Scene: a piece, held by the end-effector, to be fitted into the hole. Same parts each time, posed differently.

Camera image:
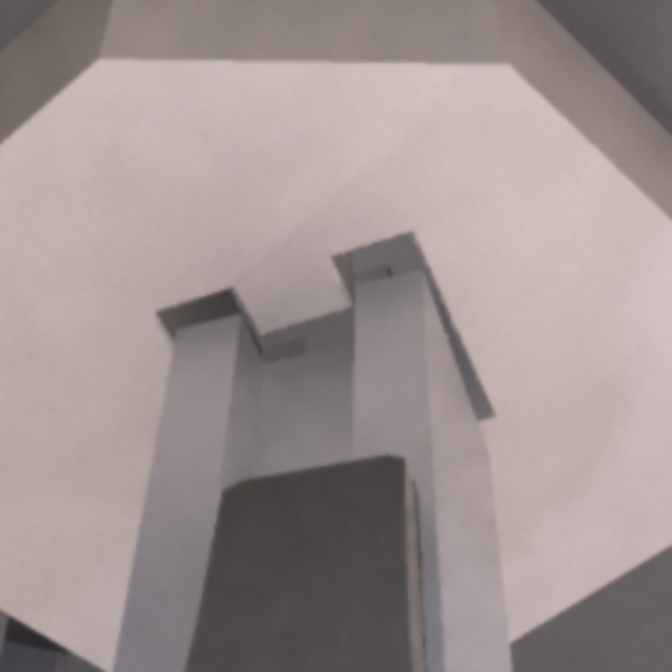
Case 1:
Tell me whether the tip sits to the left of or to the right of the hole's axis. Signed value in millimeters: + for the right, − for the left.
1
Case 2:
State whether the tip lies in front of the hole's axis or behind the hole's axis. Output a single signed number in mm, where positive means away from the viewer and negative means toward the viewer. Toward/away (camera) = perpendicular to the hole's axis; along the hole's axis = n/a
2
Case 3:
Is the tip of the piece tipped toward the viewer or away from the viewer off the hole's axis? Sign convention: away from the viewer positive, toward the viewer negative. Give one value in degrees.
2.4
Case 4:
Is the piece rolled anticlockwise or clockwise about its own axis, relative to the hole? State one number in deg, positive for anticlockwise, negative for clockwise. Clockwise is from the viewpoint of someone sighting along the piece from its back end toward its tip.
-2.9
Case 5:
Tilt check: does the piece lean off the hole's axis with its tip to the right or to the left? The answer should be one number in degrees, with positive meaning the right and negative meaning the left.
2.5
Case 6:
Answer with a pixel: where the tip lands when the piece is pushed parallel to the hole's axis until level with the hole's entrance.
[336, 385]

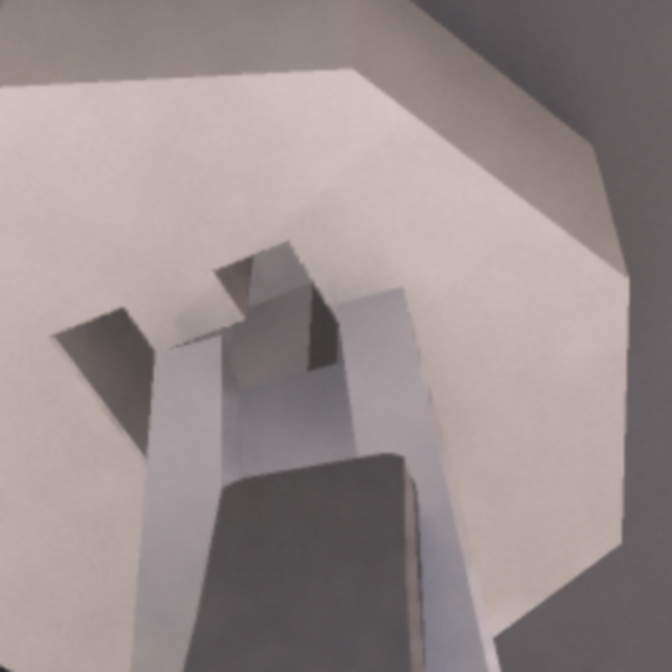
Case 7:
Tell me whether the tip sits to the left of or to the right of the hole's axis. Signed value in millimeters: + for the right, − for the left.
9
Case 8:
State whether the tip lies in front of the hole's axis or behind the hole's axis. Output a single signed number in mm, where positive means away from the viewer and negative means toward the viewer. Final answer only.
2
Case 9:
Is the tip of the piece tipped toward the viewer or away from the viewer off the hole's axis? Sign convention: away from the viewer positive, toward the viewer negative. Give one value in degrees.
6.7
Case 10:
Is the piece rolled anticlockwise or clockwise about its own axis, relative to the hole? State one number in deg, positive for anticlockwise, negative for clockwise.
-12.6
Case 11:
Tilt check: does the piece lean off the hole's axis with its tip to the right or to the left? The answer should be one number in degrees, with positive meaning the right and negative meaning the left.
-5.1
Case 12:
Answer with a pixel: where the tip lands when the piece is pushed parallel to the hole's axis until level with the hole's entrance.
[311, 401]

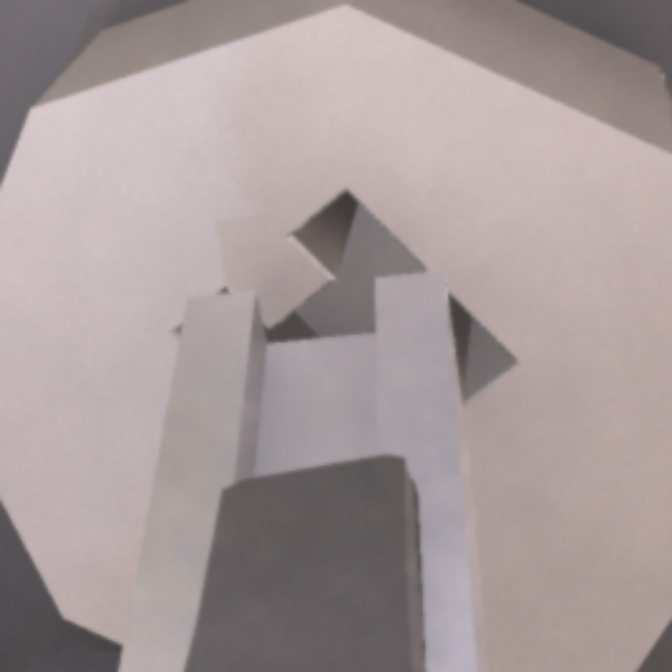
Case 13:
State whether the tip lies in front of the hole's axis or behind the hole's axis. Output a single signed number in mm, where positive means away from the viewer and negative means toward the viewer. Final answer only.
-3
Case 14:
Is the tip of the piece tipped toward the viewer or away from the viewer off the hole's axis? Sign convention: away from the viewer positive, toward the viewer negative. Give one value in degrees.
-6.1
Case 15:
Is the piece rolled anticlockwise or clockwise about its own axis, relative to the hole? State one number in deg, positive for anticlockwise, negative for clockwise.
-37.1
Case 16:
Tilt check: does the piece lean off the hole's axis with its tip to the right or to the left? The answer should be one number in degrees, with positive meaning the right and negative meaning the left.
-9.3
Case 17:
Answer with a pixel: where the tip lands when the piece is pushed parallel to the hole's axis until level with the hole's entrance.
[348, 328]

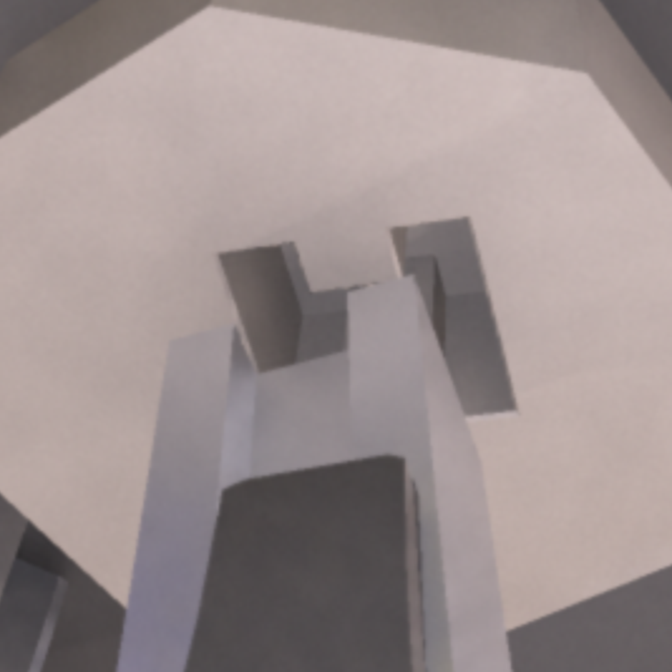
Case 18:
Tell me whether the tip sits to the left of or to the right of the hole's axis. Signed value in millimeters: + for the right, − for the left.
-4
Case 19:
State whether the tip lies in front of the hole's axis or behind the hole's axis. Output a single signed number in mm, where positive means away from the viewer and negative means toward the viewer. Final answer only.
2
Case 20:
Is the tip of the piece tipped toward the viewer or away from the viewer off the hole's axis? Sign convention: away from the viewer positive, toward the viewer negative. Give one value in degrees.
3.5
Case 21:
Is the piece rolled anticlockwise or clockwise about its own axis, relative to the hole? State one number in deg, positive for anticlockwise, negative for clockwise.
3.9
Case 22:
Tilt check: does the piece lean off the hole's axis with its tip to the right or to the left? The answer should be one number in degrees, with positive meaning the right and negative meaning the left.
-5.6
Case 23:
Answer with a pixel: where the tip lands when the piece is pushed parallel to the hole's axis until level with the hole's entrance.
[337, 342]

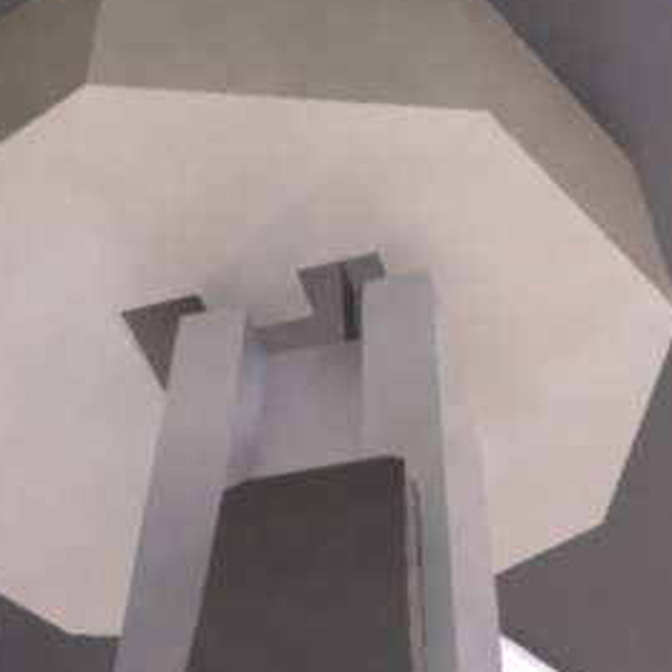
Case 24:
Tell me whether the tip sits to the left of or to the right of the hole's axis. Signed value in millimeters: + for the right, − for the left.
6
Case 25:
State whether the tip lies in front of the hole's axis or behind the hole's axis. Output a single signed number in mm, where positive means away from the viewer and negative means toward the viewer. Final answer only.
-3
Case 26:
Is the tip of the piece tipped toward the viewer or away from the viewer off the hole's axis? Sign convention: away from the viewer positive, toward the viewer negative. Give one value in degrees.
8.2
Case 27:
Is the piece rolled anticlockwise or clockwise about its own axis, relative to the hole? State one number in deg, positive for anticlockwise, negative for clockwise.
-1.6
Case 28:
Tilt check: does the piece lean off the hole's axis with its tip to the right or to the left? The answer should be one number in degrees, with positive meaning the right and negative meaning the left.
3.5
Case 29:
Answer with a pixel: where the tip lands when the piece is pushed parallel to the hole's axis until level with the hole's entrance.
[333, 348]

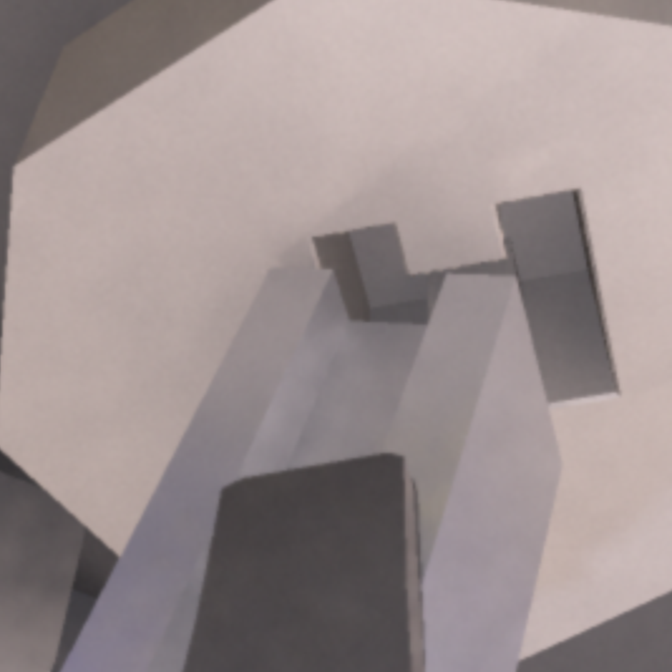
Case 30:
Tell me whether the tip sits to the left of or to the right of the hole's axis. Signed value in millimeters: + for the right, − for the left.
-6
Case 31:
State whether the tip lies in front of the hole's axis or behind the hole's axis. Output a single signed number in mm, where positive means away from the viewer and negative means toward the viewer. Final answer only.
2
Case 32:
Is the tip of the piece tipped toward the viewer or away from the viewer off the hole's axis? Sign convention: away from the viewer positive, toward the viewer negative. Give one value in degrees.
-5.0
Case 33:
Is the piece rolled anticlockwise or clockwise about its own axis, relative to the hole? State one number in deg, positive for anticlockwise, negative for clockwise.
0.6
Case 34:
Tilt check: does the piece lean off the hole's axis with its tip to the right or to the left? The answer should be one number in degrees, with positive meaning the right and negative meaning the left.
18.0
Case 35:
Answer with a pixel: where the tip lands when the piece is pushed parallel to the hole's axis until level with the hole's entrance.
[416, 334]

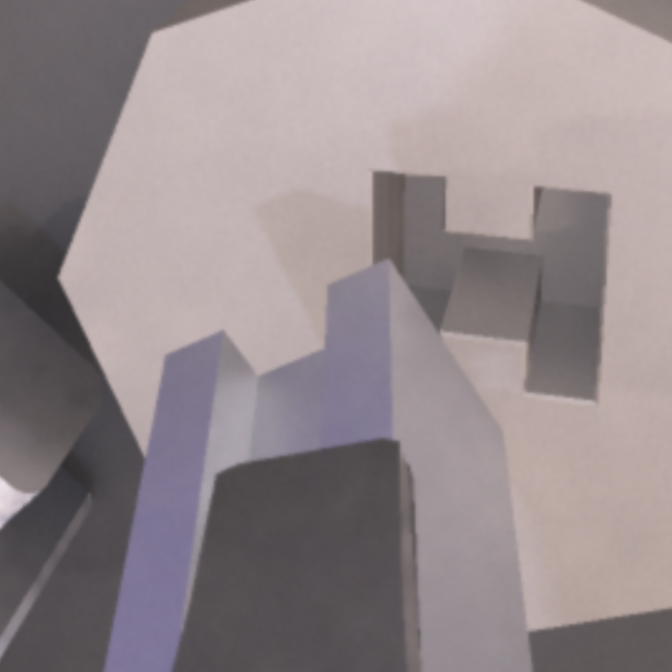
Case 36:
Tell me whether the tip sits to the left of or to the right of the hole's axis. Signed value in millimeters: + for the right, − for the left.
-13
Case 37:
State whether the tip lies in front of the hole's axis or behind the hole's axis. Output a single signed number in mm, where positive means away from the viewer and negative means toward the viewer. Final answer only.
4
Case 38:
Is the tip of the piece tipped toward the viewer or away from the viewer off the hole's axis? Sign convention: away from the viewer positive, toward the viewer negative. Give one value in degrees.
-5.2
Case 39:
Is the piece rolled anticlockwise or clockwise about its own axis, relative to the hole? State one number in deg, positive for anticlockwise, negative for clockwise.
27.7
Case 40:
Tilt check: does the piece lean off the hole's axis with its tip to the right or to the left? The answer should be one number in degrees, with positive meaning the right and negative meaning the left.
-13.9
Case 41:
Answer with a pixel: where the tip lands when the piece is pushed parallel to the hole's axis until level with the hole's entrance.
[382, 279]

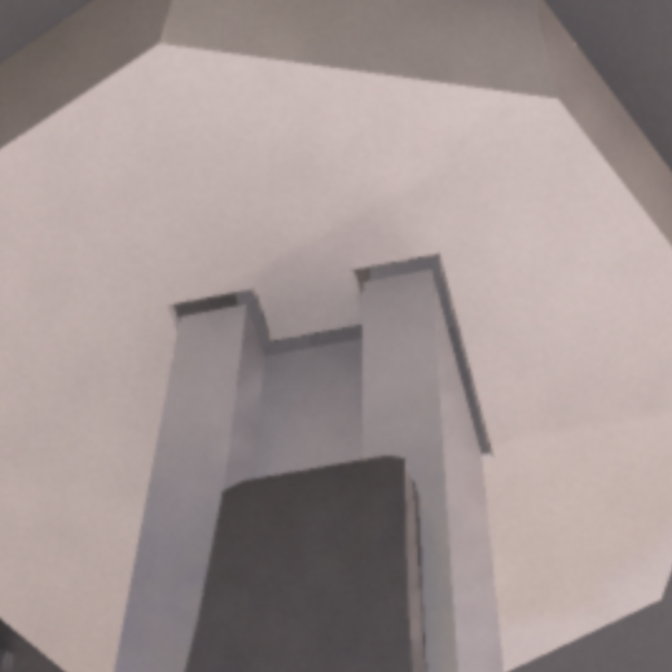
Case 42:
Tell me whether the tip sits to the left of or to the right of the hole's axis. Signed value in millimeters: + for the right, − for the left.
0
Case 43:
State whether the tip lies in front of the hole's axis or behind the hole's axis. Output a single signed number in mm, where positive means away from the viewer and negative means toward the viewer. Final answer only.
0
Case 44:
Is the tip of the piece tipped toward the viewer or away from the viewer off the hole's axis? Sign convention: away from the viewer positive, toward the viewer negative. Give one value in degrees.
0.0
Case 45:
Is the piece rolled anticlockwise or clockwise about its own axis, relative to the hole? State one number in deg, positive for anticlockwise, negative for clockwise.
0.0
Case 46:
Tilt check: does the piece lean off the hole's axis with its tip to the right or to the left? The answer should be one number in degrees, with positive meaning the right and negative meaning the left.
0.0
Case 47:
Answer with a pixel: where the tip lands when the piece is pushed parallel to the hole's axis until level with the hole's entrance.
[335, 384]
